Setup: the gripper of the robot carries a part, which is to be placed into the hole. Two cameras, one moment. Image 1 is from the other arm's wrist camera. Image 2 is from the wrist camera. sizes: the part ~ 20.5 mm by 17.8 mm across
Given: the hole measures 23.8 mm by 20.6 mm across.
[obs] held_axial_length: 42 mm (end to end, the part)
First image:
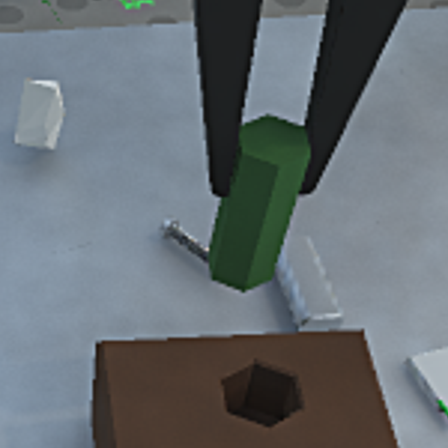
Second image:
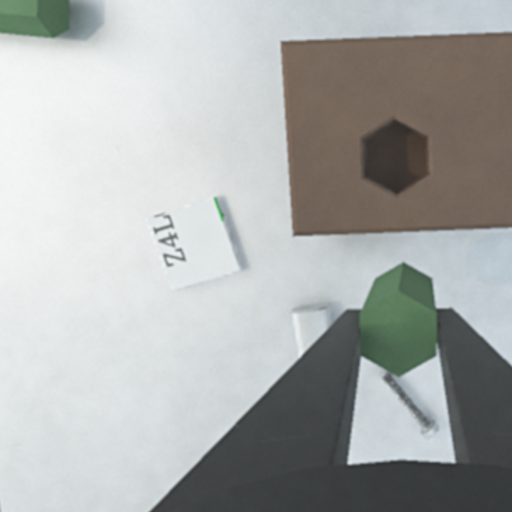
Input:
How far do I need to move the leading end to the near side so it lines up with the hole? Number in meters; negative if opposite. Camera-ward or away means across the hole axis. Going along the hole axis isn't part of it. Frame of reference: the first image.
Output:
0.0397

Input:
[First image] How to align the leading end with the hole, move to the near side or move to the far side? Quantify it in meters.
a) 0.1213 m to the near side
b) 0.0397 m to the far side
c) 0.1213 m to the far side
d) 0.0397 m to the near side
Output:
d

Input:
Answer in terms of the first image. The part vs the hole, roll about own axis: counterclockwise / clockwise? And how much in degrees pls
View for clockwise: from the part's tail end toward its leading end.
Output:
Clockwise, 1.6°

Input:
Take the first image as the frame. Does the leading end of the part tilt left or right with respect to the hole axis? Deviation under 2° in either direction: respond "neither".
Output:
Left

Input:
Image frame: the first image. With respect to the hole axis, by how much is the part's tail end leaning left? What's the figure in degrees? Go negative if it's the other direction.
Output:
-2.6

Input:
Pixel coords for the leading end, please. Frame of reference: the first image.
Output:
(239, 266)

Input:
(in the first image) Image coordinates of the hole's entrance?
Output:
(261, 392)

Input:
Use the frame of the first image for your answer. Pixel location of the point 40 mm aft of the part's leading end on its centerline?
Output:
(272, 146)

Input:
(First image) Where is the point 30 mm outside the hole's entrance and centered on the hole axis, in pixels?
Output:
(283, 310)

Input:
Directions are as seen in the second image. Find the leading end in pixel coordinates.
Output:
(403, 294)

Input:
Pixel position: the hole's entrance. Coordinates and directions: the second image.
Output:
(396, 157)

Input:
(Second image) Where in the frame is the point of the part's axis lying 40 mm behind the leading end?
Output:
(398, 332)

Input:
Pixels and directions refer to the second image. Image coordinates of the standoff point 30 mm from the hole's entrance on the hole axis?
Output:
(395, 156)

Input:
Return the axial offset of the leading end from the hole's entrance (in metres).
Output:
0.0072 m

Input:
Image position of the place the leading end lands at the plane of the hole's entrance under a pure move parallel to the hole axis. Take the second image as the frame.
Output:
(403, 288)

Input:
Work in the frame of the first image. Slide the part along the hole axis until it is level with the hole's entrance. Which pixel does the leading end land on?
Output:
(235, 286)
